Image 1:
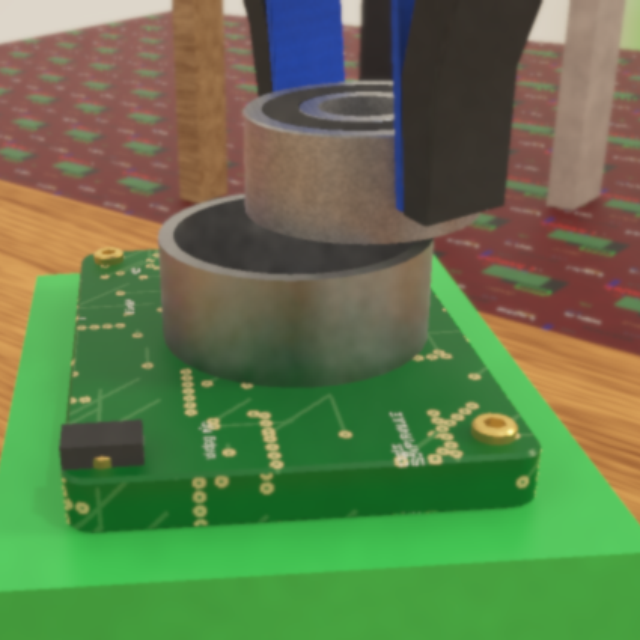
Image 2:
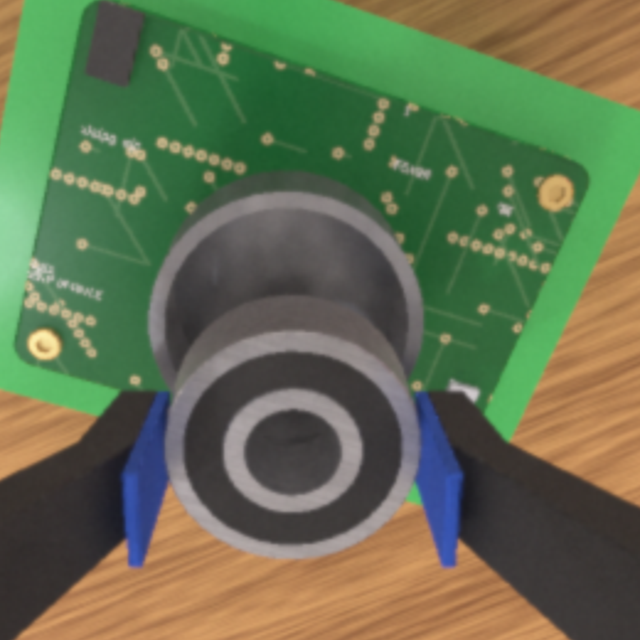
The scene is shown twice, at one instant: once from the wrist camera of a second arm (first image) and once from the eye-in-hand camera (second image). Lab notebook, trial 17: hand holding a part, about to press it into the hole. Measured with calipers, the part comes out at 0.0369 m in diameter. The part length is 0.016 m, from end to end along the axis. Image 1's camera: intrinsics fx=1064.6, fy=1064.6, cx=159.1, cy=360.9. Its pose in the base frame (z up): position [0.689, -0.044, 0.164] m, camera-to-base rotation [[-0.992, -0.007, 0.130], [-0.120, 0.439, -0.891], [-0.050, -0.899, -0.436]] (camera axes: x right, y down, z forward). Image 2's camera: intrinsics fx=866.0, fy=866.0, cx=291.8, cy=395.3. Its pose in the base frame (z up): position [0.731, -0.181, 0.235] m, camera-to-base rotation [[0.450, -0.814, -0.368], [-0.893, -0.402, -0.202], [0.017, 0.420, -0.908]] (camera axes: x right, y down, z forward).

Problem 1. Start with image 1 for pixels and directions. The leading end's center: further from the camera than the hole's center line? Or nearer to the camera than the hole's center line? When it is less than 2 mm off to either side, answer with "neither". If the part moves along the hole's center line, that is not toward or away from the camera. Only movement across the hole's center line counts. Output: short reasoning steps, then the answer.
Image 1: leading end at (361, 204), hole at (294, 230)
Image 2: leading end at (291, 405), hole at (286, 329)
Let g be the gap along the axis, d the offset away from image 1's camera, and s the offset to the right in image 1
s ≈ 10.3 mm
In image 1 it looks 3.9 mm out along the axis: 0.95 g + 0.33 d - 0.01 s = 3.9
In image 2 it looks 0.4 mm across the axis (right is positive): 0.87 d - 0.5 s = 0.4
Solving: g = 2.0 mm, d = 6.4 mm
So: further
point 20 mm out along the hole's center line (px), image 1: (294, 101)
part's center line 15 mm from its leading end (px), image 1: (364, 110)
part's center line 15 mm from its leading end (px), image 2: (292, 451)
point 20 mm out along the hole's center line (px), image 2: (288, 381)
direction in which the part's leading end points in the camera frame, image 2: [-0.02, -0.42, 0.91]
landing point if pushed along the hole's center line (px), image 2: (291, 400)
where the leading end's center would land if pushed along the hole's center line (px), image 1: (360, 217)
